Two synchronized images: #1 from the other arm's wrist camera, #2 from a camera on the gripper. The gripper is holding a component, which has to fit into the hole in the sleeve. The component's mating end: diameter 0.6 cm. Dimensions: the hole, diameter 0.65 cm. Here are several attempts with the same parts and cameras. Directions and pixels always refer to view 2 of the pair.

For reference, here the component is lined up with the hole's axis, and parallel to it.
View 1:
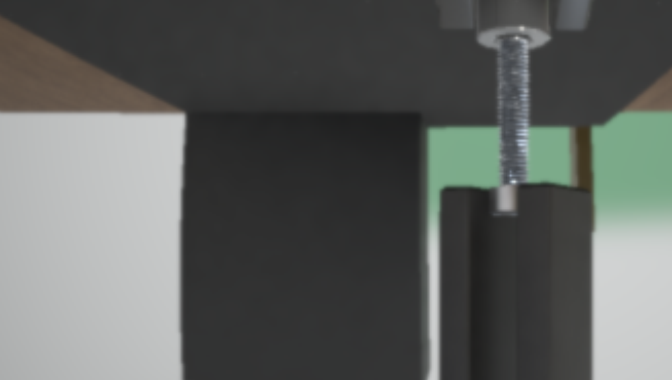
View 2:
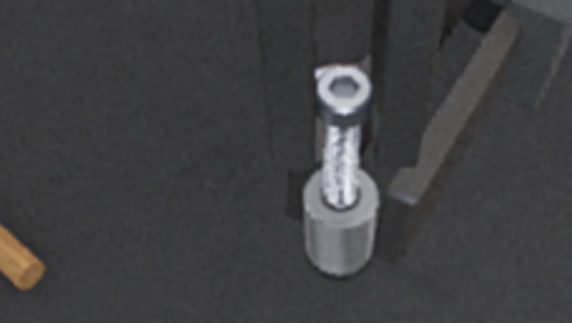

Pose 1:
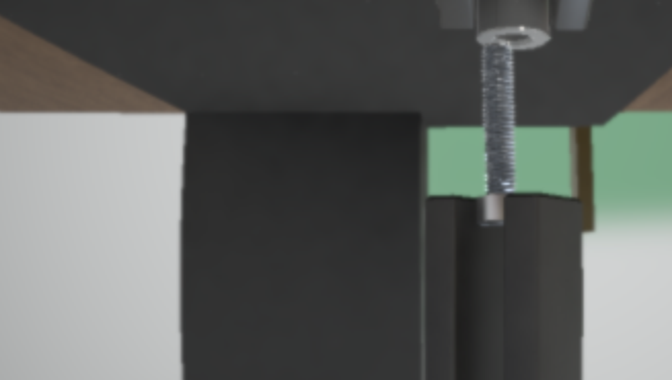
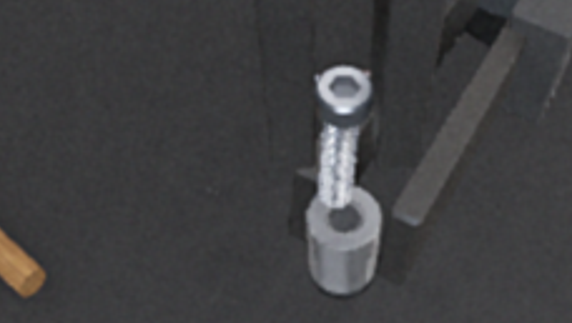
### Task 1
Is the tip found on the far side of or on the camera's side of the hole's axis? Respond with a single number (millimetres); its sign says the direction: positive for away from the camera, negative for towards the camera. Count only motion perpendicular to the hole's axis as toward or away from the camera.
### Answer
3
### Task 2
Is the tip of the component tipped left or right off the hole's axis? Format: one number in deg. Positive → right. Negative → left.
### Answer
-2
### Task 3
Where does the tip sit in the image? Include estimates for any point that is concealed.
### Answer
[334, 195]
